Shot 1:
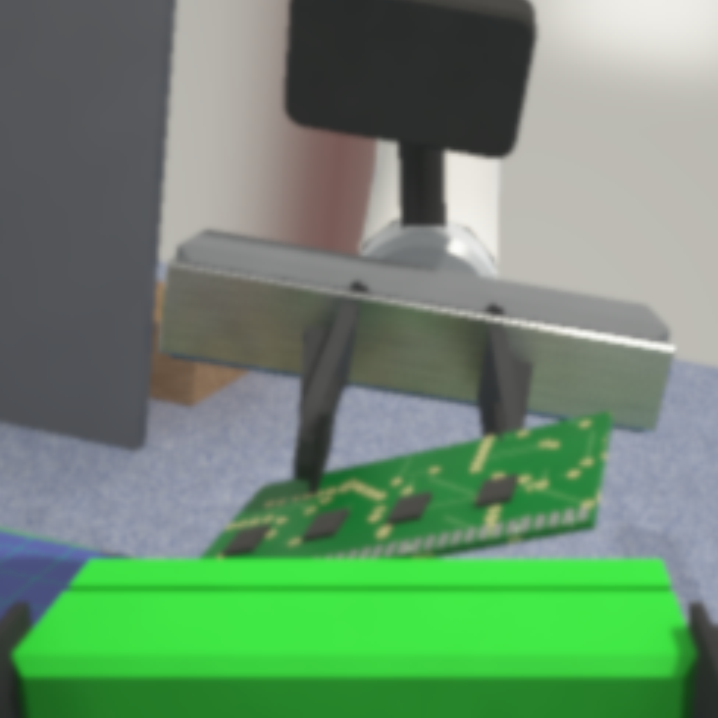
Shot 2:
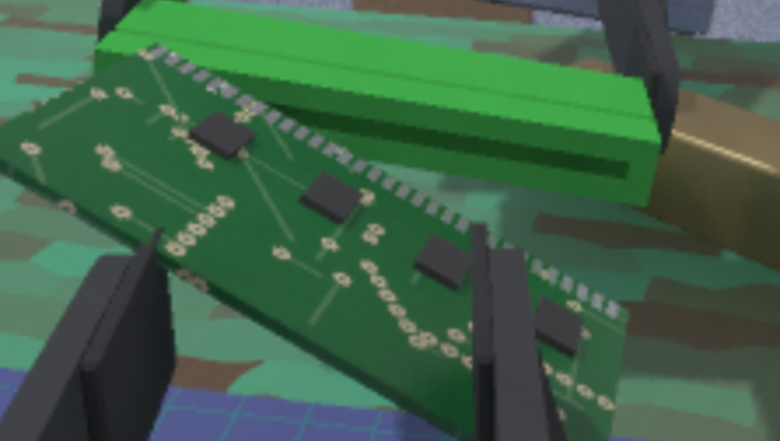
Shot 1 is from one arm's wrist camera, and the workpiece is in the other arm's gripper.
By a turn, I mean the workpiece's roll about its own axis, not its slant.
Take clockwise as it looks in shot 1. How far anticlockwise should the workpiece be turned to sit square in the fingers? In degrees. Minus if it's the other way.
-28
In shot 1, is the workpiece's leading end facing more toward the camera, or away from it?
Toward
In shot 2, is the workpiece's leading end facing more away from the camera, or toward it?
Away
